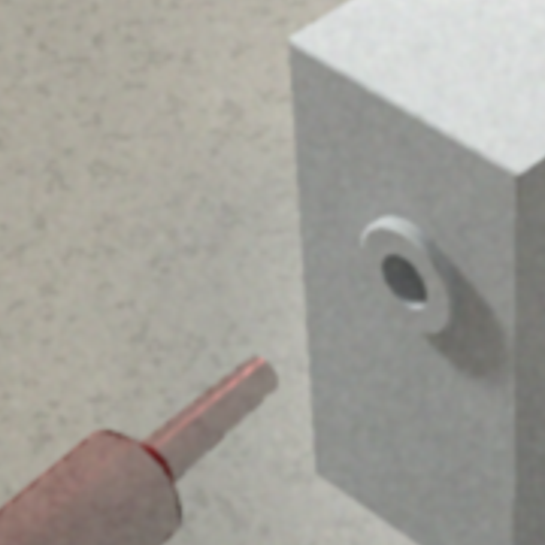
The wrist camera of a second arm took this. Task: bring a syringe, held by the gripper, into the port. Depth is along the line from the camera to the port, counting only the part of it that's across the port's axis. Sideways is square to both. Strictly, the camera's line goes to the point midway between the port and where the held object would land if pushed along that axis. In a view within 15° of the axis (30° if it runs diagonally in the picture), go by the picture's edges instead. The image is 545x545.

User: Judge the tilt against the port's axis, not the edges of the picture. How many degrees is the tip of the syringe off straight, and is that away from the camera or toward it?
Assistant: 3.5°, away from the camera
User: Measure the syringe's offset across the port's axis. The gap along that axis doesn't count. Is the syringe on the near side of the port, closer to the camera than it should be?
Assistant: No
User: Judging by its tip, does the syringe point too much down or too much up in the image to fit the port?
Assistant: up
